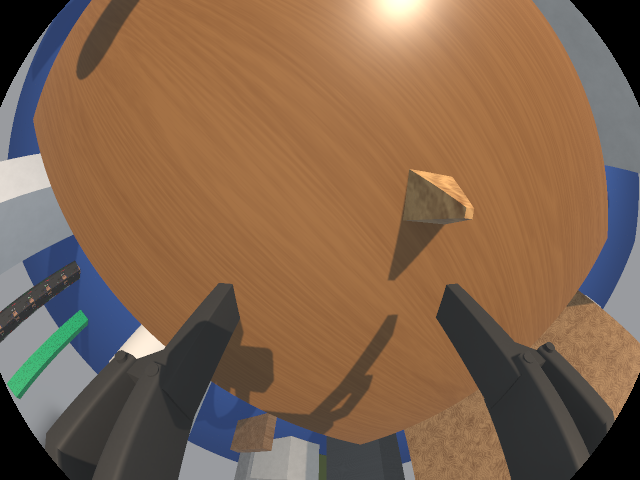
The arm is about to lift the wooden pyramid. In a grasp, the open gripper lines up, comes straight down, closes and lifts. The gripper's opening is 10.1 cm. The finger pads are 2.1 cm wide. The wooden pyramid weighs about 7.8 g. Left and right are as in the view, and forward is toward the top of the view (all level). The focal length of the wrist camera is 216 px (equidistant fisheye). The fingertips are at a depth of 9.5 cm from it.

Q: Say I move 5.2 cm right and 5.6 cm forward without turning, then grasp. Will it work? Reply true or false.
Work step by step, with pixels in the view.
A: Open fingertips: (353, 176) and (530, 199)
Their height above the table: 3.4 cm
Way in: clear.
The fingers overlap it by 0.6 cm from their tips.
Width at the pads: 0.7 cm
Once gripped, the pads press on it about 20° from head-on.
Weight: about 7.8 g
Center of mass: (438, 201), 0.2 cm horizontally from the middle of where it's gripped
The pads can hold that.
Answer: true

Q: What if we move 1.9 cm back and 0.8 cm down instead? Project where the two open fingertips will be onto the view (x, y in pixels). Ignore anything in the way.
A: (247, 322) and (426, 321)

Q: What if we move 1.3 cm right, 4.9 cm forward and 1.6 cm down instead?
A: (260, 192) and (463, 200)

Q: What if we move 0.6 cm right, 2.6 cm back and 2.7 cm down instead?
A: (266, 310) and (420, 309)
